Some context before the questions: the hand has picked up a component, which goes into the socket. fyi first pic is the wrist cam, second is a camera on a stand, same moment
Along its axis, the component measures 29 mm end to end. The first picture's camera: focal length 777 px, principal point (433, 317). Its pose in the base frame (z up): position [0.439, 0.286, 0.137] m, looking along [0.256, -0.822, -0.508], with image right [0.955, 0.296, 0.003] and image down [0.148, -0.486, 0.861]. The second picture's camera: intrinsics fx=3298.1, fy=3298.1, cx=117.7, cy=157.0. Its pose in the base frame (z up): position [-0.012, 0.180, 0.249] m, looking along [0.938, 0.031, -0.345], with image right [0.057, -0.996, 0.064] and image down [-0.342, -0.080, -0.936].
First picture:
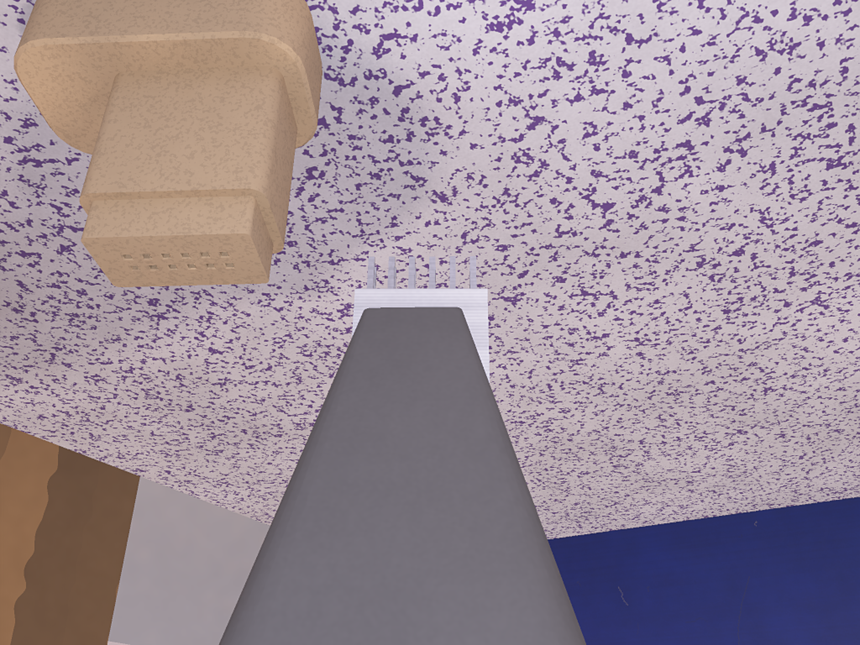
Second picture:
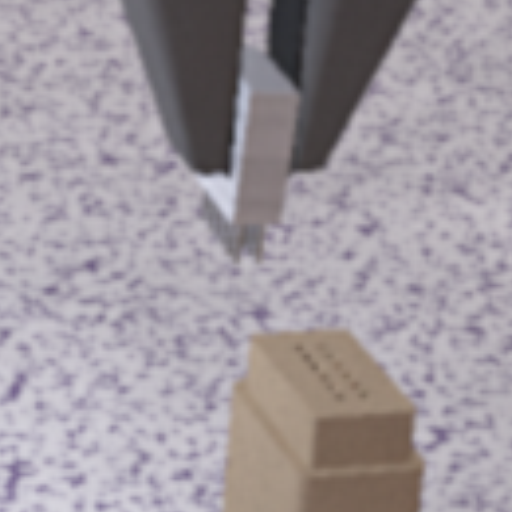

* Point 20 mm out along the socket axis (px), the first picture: (159, 360)
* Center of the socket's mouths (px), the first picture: (178, 261)
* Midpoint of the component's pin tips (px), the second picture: (229, 241)
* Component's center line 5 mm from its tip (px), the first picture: (422, 288)

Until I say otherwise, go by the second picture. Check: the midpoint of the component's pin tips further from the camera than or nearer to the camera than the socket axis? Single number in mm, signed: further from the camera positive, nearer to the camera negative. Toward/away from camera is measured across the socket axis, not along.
40.8
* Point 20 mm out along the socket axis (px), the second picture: (343, 243)

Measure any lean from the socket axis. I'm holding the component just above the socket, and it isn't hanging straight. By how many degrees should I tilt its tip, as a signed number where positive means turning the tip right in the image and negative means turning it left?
3°

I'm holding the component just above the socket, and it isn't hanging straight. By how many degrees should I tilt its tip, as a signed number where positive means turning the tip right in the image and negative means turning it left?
3°
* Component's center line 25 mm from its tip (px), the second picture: (250, 91)
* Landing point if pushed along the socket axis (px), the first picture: (422, 250)
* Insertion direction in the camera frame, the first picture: [0.00, -0.86, 0.51]

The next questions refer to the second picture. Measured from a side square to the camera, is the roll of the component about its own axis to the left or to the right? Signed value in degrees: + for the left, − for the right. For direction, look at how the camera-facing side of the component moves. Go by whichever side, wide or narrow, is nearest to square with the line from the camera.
-20

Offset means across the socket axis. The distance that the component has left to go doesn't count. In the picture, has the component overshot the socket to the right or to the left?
It has overshot to the left.

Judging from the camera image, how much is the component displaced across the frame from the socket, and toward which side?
17.0 mm toward the left
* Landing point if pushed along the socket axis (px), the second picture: (228, 257)
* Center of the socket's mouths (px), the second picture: (331, 371)
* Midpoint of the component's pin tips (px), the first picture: (422, 263)
